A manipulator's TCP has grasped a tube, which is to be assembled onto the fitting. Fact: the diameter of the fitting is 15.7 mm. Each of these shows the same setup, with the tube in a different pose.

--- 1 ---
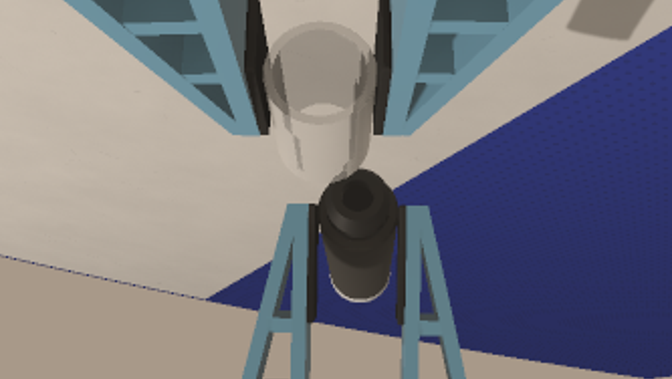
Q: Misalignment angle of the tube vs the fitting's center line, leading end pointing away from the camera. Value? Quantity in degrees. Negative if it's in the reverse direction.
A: 0
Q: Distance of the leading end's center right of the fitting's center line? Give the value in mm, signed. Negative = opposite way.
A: -6.4
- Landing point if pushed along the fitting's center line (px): (328, 177)
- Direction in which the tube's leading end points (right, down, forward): [0.00, 0.26, 0.97]
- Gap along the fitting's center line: 26.0 mm

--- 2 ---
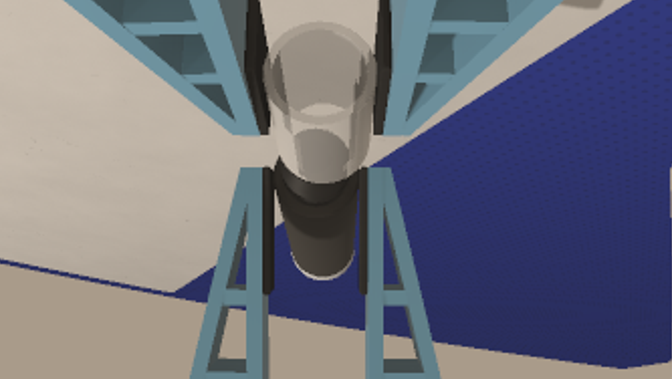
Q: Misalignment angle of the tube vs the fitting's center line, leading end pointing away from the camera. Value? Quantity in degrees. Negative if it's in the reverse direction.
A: 0
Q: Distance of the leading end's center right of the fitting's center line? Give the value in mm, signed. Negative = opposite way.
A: +2.1
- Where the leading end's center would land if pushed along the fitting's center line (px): (324, 157)
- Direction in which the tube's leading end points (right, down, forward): [0.00, 0.26, 0.97]
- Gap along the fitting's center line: 11.5 mm

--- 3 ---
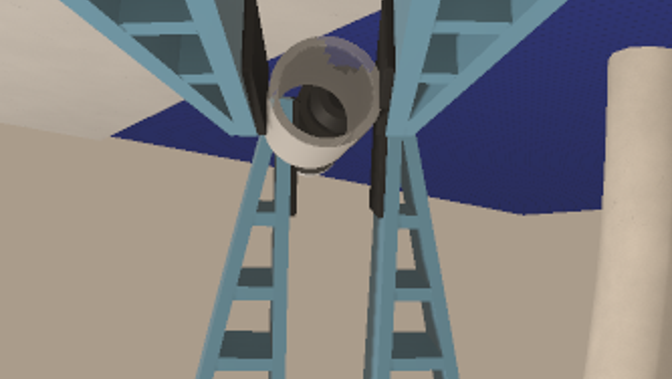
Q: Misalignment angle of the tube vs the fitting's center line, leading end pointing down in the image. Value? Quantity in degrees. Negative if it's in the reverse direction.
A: 0
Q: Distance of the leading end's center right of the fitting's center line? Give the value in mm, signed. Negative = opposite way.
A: -10.4
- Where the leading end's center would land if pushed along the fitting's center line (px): (300, 137)
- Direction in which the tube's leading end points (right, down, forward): [-0.12, 0.05, 0.99]
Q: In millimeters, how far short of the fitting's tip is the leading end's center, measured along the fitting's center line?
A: Hard to tell when looking along the axis: roughly 10 to 31 mm. A look from the side would help.

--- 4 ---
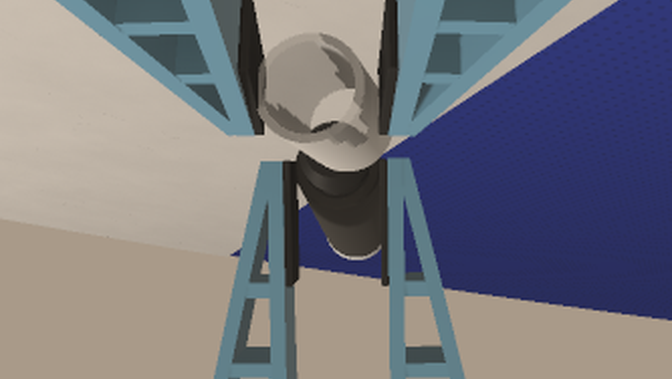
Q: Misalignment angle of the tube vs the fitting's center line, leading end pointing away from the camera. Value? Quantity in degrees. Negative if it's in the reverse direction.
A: +4
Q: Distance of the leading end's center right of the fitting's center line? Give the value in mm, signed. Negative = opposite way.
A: +4.5
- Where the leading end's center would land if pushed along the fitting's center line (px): (351, 141)
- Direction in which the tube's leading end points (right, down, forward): [0.21, 0.10, 0.97]
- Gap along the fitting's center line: 11.6 mm

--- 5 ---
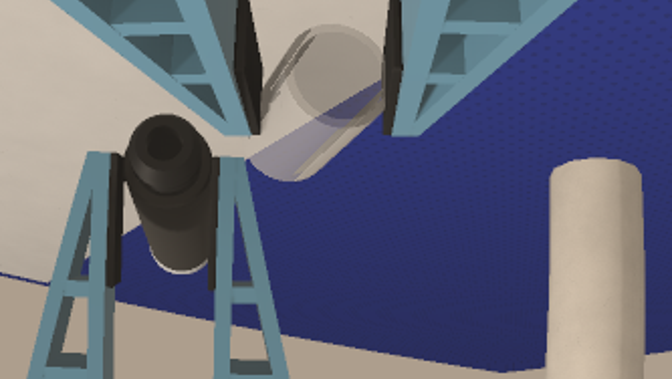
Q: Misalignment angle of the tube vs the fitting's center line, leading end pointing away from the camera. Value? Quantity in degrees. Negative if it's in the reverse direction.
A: 0
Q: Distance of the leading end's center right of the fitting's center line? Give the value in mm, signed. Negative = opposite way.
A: +25.3
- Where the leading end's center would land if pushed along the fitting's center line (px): (284, 143)
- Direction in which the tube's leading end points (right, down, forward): [-0.33, 0.23, 0.92]
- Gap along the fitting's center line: 3.7 mm

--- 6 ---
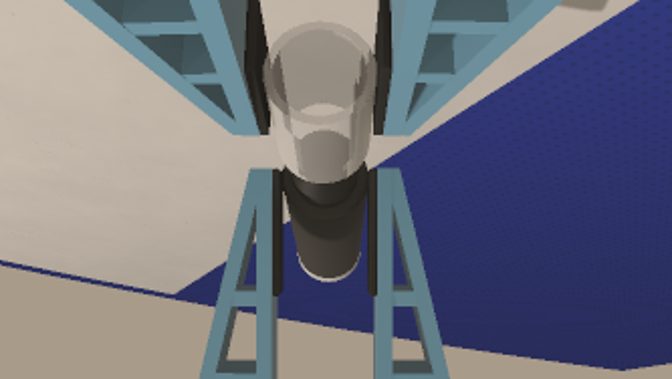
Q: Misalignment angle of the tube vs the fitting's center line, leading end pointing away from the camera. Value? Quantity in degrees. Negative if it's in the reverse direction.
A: 0
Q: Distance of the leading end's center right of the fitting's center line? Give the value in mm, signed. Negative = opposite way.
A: 0.0
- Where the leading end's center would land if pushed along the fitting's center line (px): (324, 157)
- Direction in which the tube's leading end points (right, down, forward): [0.00, 0.26, 0.97]
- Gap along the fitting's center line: 11.9 mm

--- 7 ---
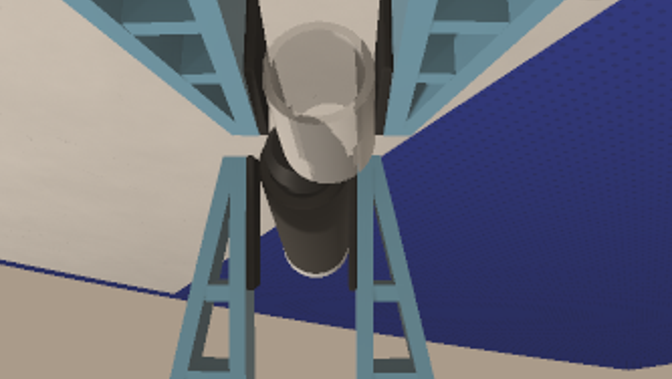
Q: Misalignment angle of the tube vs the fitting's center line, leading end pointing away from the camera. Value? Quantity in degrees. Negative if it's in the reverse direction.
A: 0
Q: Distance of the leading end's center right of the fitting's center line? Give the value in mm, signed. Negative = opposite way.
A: +6.0
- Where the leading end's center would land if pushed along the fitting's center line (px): (329, 142)
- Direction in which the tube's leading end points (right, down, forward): [0.04, 0.26, 0.97]
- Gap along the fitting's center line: 2.1 mm

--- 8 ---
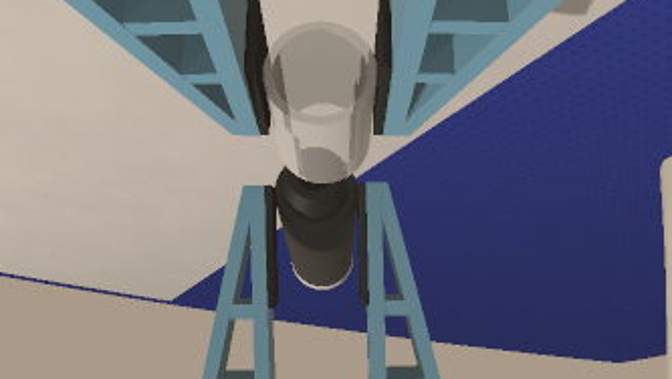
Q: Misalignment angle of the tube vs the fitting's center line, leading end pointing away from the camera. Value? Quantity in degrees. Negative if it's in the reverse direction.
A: 0
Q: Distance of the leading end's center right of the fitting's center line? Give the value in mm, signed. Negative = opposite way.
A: +2.4
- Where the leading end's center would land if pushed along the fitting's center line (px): (324, 167)
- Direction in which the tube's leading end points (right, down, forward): [0.00, 0.26, 0.97]
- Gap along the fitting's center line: 19.2 mm
